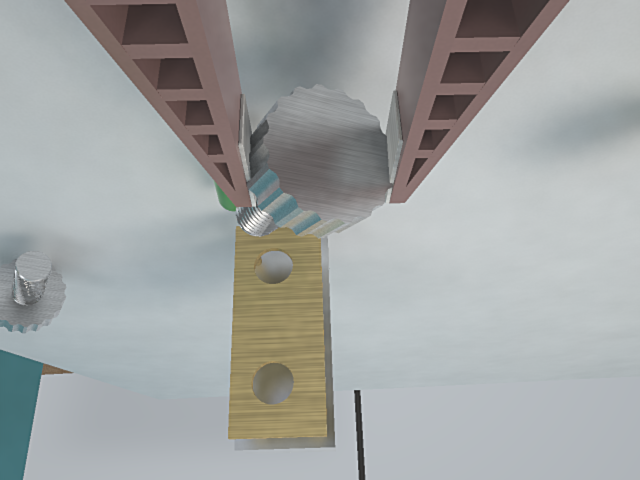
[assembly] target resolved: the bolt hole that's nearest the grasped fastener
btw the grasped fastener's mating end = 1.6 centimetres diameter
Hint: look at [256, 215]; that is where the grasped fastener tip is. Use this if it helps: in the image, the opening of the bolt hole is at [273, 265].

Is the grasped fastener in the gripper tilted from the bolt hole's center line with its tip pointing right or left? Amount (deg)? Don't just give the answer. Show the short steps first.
Tip at [256, 215]
50 mm back along its center line: [319, 163]
If it were straight, that would be at [229, 133]
The difference has a component of 76.1 px right
At about 3.7 px/mm, that's 76.1 / 3.7 = 20.6 mm
Its tail end leans asin(20.6 / 50) = 24° that way, so its tip points left
So: left, 24°
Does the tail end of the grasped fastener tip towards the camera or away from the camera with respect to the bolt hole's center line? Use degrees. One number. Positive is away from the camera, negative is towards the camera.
-17
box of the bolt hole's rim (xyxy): [254, 247, 292, 283]
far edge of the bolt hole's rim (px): [267, 248]
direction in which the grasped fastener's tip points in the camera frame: [-0.44, 0.25, 0.86]
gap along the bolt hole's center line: 49.5 mm
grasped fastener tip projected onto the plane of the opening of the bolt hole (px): [272, 266]
